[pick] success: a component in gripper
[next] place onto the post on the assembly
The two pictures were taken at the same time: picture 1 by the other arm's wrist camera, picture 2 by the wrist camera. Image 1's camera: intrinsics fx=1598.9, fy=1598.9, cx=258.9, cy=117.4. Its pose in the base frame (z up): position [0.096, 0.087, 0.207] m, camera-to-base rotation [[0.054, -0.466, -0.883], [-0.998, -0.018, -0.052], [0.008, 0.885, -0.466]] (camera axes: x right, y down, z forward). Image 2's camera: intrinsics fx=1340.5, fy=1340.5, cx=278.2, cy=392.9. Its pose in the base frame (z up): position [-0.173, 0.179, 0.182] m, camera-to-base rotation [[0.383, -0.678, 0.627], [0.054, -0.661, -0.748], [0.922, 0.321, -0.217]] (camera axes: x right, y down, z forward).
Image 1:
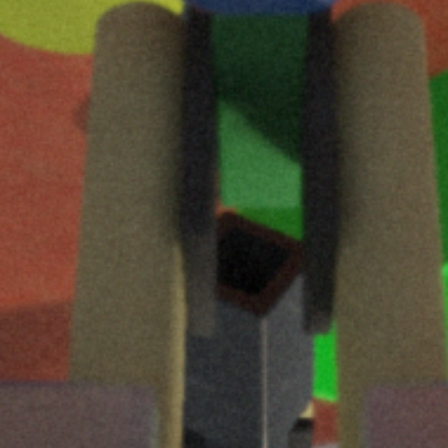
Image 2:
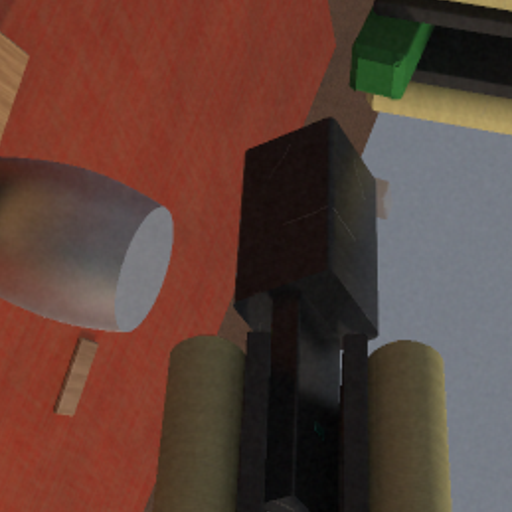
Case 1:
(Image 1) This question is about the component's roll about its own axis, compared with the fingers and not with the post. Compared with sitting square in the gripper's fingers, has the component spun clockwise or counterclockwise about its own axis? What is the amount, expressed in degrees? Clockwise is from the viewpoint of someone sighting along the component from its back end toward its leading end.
29.1 degrees counterclockwise
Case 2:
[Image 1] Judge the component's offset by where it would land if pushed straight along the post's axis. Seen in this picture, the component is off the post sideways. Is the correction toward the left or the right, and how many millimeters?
Toward the right, 1.6 mm
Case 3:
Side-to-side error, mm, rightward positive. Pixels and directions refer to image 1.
-1.6 mm
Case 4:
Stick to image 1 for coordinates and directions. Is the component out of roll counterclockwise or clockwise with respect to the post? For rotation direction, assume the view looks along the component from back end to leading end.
counterclockwise
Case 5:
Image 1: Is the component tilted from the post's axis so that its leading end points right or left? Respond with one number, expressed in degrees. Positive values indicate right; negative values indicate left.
-0.1
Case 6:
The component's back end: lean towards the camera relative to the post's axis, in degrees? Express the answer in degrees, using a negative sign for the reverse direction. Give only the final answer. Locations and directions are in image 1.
17.2
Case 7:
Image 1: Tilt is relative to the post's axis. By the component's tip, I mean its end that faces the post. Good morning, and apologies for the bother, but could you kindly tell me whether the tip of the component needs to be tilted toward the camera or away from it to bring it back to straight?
Toward
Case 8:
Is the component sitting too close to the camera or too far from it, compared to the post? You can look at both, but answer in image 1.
Too far
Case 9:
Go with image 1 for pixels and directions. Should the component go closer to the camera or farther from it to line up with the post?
Closer
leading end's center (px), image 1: [243, 261]
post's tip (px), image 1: [259, 179]
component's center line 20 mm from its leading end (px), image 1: [245, 385]
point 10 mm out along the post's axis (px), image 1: [259, 229]
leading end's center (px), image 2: [311, 166]
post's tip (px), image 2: [374, 77]
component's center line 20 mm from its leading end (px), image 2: [307, 293]
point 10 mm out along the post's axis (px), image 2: [351, 126]
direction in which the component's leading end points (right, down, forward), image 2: [0.03, -0.78, 0.62]
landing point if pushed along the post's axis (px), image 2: [362, 63]
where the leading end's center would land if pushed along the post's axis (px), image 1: [241, 162]
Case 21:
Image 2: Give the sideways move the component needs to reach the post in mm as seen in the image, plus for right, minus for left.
+2.2 mm
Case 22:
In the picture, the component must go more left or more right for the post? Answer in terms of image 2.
More right
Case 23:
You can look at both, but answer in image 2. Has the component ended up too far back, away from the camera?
No
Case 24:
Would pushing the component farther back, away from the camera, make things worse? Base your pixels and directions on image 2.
No
